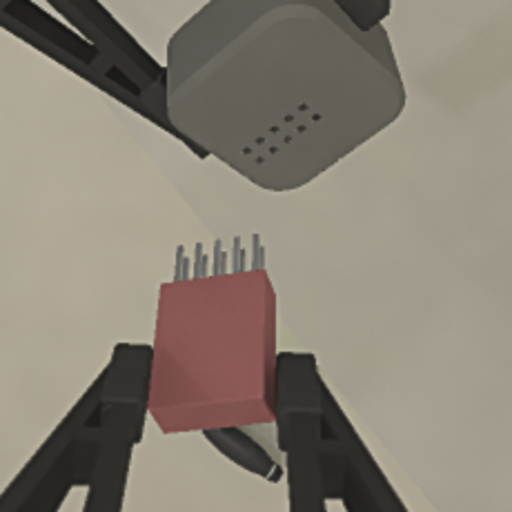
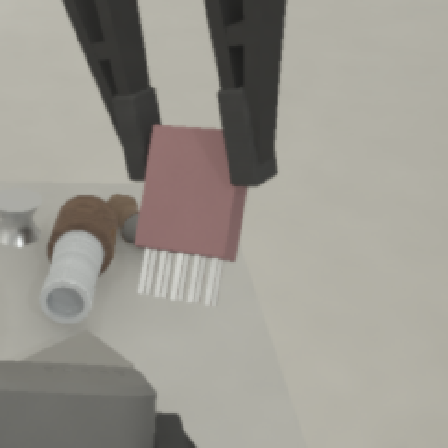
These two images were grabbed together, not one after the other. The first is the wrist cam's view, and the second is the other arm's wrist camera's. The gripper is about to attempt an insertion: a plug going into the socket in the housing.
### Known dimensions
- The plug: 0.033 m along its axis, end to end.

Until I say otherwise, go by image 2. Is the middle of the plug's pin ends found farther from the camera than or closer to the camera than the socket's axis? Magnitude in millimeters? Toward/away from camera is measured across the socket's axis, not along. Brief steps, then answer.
Image 2: tip at [177, 299], socket at [85, 371]
Image 1: tip at [221, 247], socket at [281, 135]
Let g be the gap along the axis, d the offset away from image 2's camera, and s the offset to the right in image 2
s ≈ 17.3 mm
In image 2 it looks 15.1 mm out along the axis: 0.99 g + 0.12 d - 0.01 s = 15.1
In image 1 it looks 18.3 mm out along the axis: 0.66 g + 0.64 d + 0.39 s = 18.3
Solving: g = 15.1 mm, d = 2.4 mm
Answer: farther, 2.4 mm
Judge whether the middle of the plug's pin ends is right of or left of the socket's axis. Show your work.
Tip at [177, 299], socket at [85, 371]
Gap along the axis ≈ 15.0 mm
Pushed straight in, it lands at [173, 375]
Its miss has a component of 88.1 px right
Scale that way ≈ 5.08 px/mm
Offset = 88.1 / 5.08 = 17.3 mm
Answer: right
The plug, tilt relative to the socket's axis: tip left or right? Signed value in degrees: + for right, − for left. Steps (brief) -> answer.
Tip at [177, 299]
30 mm back along its center line: [201, 149]
If it were straight, that would be at [185, 148]
The difference has a component of 16.3 px right
At about 5.11 px/mm, that's 16.3 / 5.11 = 3.2 mm
Its back end leans asin(3.2 / 30) = 6° that way, so its tip points left
Answer: -6
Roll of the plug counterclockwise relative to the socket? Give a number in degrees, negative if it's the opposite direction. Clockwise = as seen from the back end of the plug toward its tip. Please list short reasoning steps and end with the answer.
Across its tip, its midline runs from [142, 293] to [213, 306]
Matched to the socket, that would run from [139, 293] to [214, 305]
So it's rolled about 29° clockwise
Answer: -29
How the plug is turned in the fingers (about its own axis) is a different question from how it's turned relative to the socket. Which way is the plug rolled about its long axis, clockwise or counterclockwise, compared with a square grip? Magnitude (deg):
counterclockwise, 18°
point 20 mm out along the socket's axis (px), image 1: [292, 214]
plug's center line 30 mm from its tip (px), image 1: [212, 396]
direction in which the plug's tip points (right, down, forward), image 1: [0.03, -0.72, 0.69]
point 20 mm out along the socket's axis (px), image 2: [90, 269]
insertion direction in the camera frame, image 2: [-0.05, 1.00, 0.01]
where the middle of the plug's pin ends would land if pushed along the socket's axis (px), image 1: [217, 189]
